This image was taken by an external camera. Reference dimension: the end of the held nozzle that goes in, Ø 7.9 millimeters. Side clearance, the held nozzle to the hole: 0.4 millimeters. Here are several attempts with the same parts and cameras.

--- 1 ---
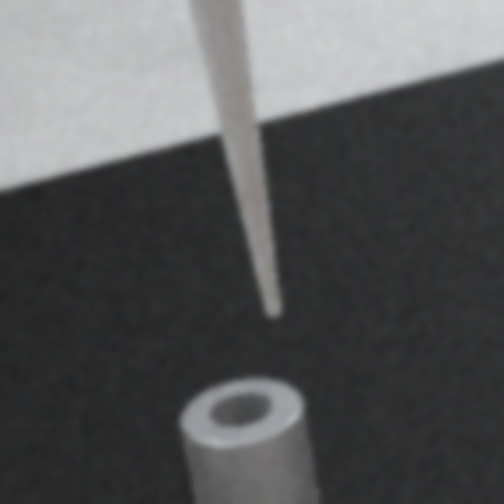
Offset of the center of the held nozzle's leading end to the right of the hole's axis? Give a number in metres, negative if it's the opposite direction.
0.0064
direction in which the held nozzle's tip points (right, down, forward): [0.16, 0.92, 0.35]

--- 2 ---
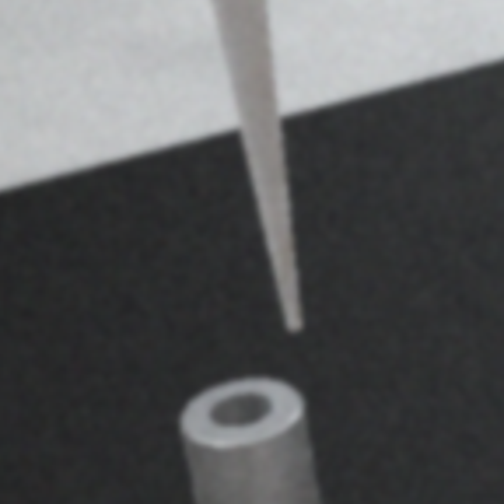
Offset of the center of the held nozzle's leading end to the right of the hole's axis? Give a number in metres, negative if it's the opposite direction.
0.0088
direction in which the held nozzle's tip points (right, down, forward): [0.14, 0.92, 0.38]

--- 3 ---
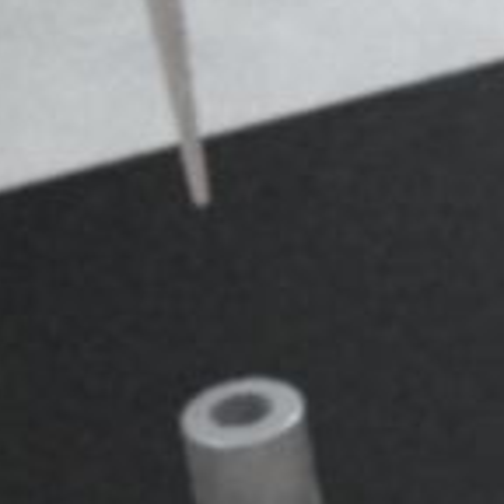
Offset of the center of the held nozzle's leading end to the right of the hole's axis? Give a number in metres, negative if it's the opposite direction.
0.0000
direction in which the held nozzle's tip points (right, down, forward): [0.14, 0.92, 0.38]

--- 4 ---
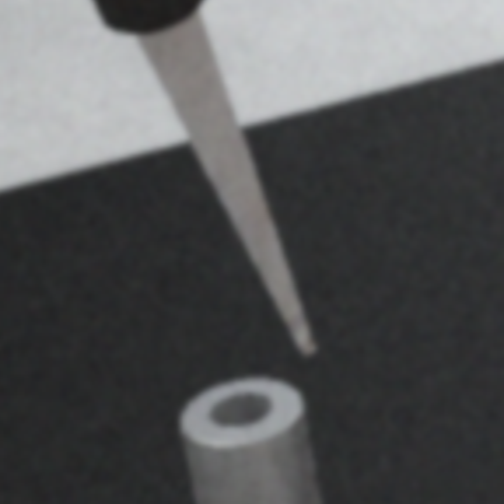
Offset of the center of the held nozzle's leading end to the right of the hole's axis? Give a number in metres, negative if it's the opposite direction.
0.0099
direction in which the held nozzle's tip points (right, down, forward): [0.29, 0.75, 0.60]

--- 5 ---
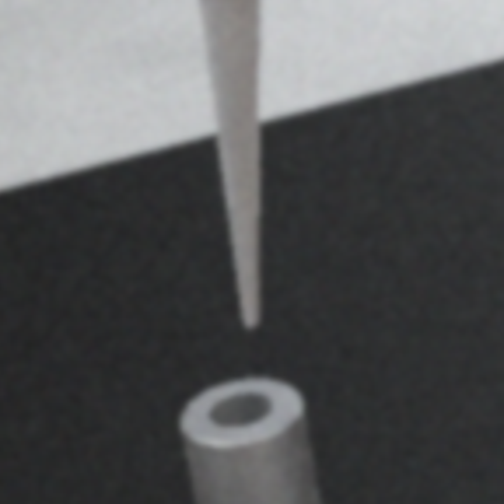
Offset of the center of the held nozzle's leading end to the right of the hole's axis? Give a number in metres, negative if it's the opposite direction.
0.0034
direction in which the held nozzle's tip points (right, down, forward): [0.03, 0.83, 0.56]

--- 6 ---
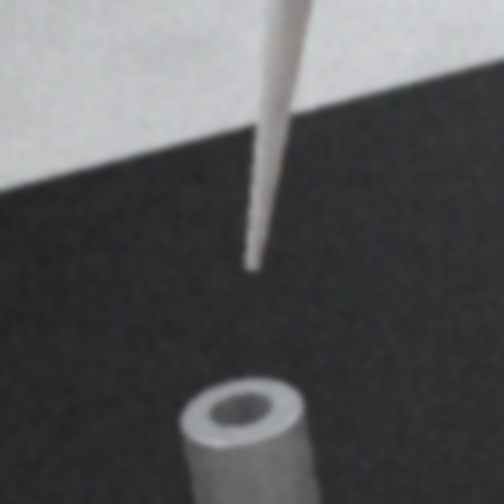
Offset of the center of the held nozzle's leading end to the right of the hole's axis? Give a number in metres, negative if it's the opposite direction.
0.0048
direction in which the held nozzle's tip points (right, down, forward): [-0.14, 0.96, 0.25]
